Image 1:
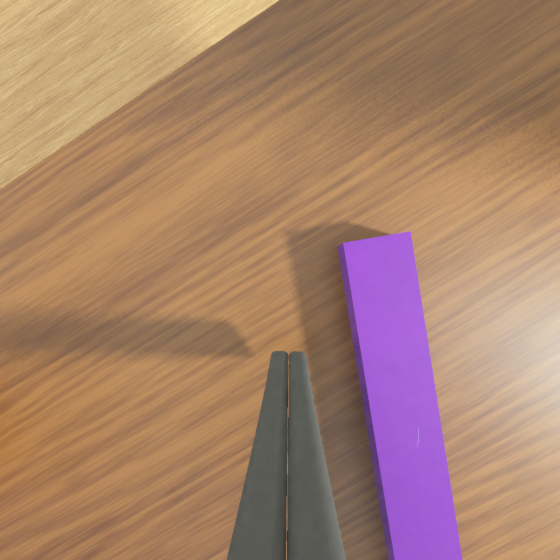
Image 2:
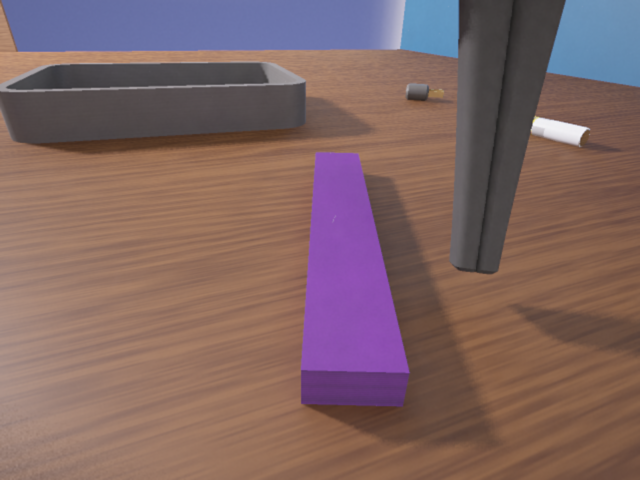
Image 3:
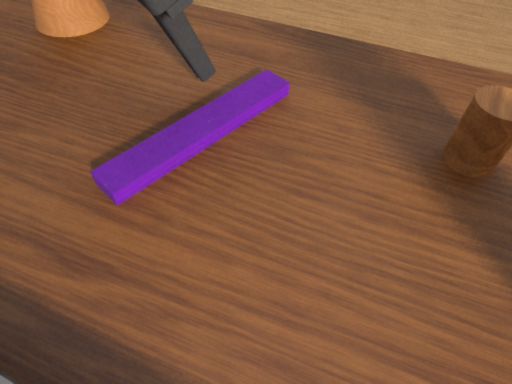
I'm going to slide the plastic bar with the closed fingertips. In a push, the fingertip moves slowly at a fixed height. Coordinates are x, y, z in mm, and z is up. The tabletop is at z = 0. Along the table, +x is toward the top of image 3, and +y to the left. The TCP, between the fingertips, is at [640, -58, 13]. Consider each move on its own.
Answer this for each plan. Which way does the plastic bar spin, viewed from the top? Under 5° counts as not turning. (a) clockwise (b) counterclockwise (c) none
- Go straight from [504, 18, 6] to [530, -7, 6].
c
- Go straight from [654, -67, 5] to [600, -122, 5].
a
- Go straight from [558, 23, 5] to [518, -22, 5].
b
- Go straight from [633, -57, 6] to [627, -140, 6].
a
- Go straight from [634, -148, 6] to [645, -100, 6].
b
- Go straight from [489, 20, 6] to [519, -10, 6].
c
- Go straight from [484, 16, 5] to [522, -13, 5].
c
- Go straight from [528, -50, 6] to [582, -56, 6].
a
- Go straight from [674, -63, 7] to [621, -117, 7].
a
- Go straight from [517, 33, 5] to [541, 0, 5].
c
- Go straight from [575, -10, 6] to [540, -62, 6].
b
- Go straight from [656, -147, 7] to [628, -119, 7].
c
